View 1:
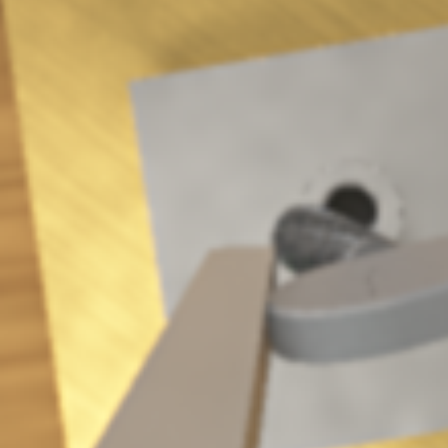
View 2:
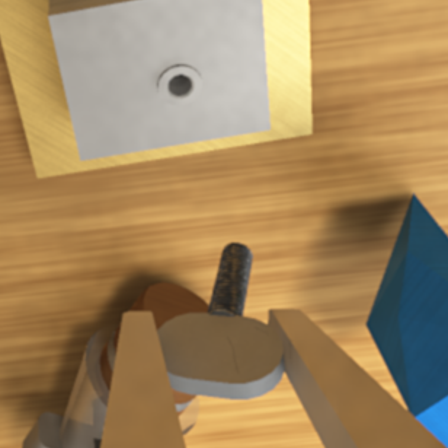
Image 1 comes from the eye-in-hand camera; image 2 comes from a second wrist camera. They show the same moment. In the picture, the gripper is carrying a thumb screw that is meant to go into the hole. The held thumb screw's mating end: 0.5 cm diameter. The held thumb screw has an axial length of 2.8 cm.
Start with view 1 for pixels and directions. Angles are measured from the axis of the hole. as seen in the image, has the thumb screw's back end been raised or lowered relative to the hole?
it's been lowered.
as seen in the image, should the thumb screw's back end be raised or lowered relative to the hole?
it should be raised.
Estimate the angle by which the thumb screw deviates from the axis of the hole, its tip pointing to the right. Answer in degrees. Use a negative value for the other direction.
-19.9
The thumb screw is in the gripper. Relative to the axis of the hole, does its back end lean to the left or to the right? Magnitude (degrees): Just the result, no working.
19.9° right
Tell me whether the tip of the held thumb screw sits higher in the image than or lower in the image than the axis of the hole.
higher
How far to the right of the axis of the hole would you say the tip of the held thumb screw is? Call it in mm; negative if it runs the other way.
-2.0
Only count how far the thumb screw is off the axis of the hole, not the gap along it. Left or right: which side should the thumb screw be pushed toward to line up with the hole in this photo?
right
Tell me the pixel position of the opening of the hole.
[350, 213]
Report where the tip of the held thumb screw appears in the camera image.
[302, 237]
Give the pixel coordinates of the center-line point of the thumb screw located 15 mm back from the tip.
[371, 274]
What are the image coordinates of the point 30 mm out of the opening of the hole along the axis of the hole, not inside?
[340, 250]
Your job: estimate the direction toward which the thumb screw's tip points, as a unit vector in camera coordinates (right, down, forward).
[-0.34, 0.06, 0.94]
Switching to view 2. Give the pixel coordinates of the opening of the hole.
[180, 86]
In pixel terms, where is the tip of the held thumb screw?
[237, 254]
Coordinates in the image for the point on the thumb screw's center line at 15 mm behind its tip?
[224, 319]
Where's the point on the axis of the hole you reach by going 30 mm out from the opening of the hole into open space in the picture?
[204, 164]
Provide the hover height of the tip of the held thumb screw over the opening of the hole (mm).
50.5
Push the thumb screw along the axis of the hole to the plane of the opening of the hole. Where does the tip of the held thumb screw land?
[188, 98]
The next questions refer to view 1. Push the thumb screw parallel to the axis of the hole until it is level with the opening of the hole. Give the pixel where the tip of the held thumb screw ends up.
[330, 180]
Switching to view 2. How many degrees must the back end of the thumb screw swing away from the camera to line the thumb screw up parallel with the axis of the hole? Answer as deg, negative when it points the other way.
9.3
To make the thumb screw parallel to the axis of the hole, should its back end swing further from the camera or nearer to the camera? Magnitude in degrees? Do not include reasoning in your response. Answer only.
9.3° further
